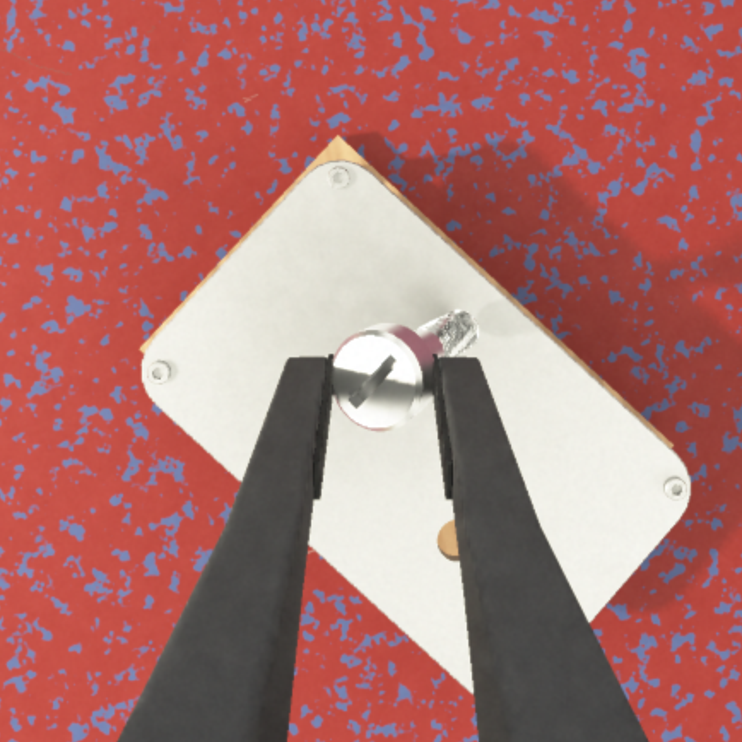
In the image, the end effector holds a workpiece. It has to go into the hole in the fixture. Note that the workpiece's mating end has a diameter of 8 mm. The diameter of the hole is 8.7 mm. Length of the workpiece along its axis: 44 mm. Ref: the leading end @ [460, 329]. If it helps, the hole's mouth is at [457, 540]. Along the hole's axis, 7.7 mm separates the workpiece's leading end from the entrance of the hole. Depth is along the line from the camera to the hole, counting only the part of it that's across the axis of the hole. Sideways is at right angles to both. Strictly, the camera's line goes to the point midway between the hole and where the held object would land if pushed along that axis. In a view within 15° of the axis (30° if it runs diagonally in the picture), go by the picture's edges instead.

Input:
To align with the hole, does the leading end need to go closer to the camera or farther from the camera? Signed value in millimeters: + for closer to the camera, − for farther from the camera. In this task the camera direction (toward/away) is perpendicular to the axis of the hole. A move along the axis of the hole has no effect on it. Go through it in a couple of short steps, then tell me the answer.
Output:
Leading end at [460, 329], hole at [457, 540]
Gap along the axis ≈ 7.7 mm
Pushed straight in, it lands at [455, 323]
Its miss has a component of 197.2 px closer to the camera
Scale that way ≈ 4.85 px/mm
Offset = 197.2 / 4.85 = 40.7 mm
Answer: -40.7
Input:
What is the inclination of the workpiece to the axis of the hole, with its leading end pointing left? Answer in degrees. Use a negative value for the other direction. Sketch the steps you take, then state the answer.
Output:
Leading end at [460, 329]
30 mm back along its center line: [407, 361]
If it were straight, that would be at [486, 362]
The difference has a component of 71.3 px left
At about 6.09 px/mm, that's 71.3 / 6.09 = 11.7 mm
Its tail end leans asin(11.7 / 30) = 23° that way, so its leading end points right
Answer: -23
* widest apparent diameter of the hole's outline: 43 px
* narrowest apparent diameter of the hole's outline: 41 px
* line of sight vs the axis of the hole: 24°
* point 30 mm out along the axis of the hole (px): [481, 615]
